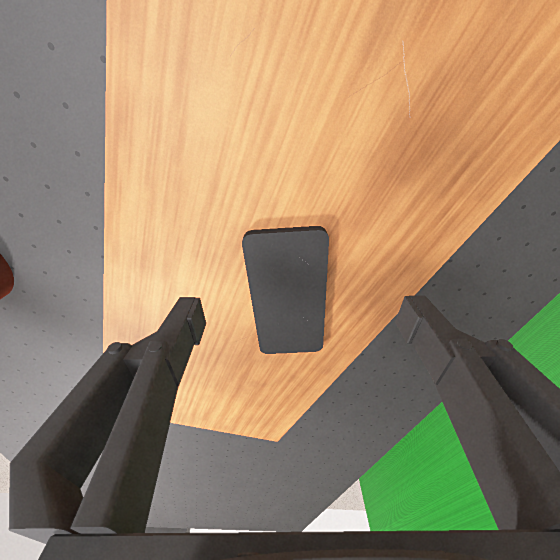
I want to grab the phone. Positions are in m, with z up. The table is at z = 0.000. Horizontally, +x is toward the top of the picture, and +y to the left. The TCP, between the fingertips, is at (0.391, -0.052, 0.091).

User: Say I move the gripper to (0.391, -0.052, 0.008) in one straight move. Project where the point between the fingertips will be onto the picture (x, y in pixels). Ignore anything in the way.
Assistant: (293, 238)

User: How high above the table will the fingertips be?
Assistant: 0.008 m

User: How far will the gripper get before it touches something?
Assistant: All the way
